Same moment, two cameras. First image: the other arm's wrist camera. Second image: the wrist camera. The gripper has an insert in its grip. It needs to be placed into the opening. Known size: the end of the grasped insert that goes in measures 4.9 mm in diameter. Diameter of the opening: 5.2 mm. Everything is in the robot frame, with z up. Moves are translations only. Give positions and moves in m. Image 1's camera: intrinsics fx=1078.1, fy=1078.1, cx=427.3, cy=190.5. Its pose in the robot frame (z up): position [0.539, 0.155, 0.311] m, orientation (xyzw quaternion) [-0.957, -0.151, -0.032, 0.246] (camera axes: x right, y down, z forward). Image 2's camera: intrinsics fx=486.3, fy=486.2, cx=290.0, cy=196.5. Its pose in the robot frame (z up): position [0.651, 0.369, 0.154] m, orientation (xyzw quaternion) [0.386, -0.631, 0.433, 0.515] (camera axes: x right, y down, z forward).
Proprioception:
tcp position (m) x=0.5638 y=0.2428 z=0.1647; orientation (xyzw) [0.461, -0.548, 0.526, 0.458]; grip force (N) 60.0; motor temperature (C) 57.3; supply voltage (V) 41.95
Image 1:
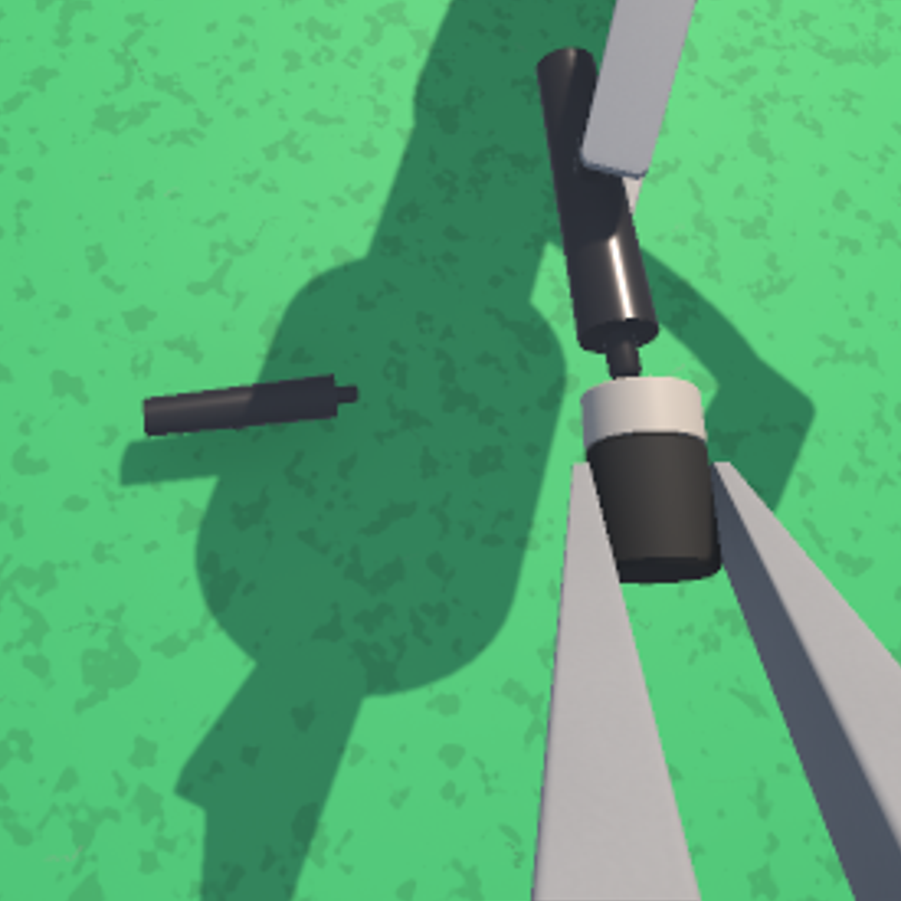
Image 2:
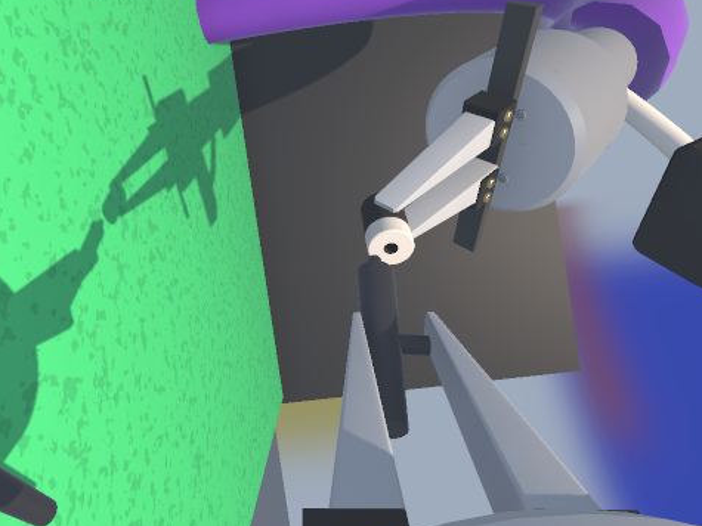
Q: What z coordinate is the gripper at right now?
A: 0.1647

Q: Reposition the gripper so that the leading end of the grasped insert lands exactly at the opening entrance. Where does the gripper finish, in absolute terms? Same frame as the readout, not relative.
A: x=0.5645 y=0.2381 z=0.1714

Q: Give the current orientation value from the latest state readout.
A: [0.461, -0.548, 0.526, 0.458]
